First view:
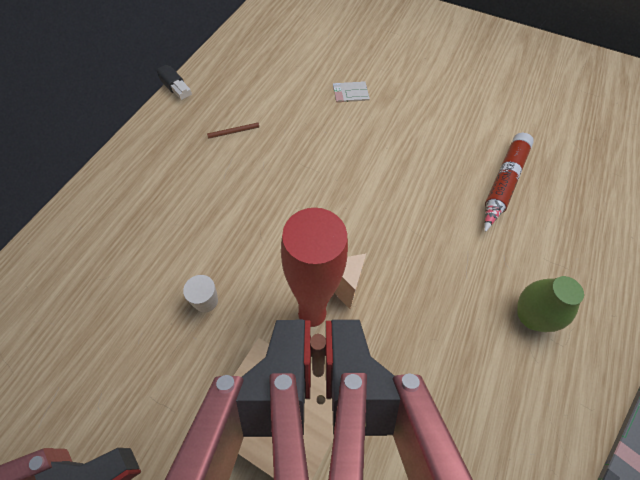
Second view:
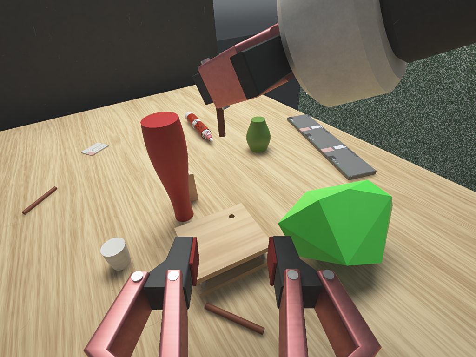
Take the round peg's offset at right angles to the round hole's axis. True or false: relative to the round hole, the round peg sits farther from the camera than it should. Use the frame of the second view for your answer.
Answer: False

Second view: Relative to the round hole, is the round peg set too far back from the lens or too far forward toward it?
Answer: Too far forward toward the lens, 4 mm.
